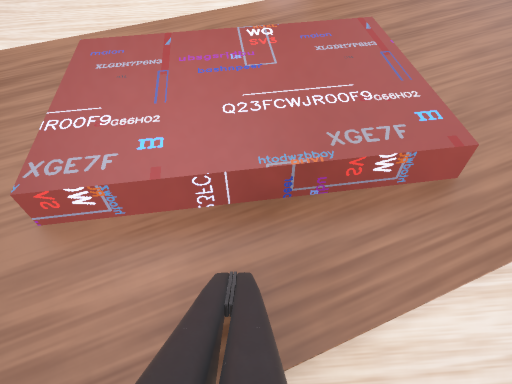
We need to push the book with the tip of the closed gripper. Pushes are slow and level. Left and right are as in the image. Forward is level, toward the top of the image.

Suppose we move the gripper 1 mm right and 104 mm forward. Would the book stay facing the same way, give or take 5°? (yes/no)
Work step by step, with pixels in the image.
The push goes from [233, 276] to [242, 106].
In the image, it goes mostly up.
The center of mass is at [241, 98]. Projected to the push's height, it's at [241, 106].
The push's line passes through the center of mass.
Pushing up, through the center of mass, slides it with almost no turn.
Answer: yes
